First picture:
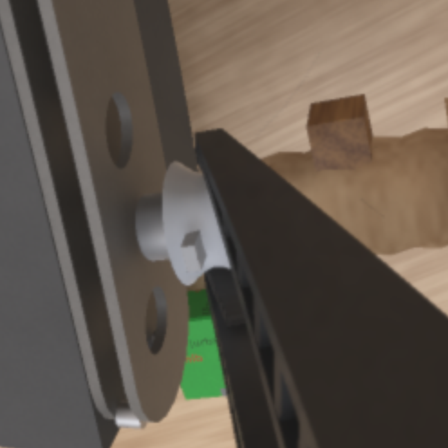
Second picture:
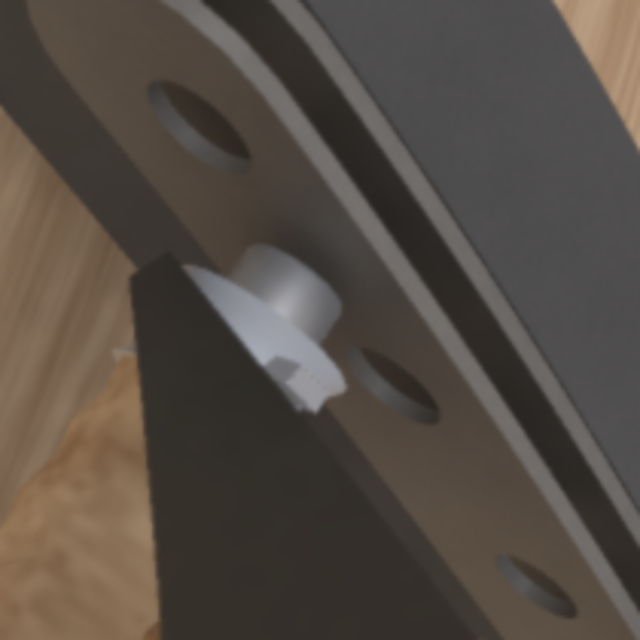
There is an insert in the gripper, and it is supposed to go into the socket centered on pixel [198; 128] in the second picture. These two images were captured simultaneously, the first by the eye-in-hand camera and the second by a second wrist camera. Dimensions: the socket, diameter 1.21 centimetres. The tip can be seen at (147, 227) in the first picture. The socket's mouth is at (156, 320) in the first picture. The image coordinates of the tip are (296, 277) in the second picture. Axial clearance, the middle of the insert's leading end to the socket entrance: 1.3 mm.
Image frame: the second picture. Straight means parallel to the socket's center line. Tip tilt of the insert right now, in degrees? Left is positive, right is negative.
+4°
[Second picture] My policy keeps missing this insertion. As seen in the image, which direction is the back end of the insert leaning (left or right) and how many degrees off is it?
Right, 4 degrees
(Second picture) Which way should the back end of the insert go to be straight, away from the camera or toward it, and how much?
Toward the camera, 5 degrees.
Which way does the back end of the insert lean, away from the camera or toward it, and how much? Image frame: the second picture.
Away from the camera, 5 degrees.
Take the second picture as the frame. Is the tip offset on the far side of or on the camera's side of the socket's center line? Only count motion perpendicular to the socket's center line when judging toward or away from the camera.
Far side
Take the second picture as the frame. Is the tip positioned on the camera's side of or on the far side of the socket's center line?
Far side
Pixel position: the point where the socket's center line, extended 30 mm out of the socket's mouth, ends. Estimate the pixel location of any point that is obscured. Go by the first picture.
(327, 322)
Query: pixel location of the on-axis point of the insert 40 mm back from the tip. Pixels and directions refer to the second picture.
(43, 616)
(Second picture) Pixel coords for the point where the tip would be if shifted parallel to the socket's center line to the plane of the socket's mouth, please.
(304, 267)
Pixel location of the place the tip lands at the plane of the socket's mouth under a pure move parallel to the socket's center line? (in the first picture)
(139, 227)
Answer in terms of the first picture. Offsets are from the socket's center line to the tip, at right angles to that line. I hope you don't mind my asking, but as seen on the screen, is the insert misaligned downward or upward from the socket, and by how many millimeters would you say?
Upward, 16 mm
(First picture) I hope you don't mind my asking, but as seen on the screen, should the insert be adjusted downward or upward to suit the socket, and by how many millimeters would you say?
Downward, 16 mm
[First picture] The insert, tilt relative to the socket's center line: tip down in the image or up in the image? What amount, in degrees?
Down, 6°
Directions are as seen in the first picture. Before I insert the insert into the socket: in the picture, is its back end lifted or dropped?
Lifted
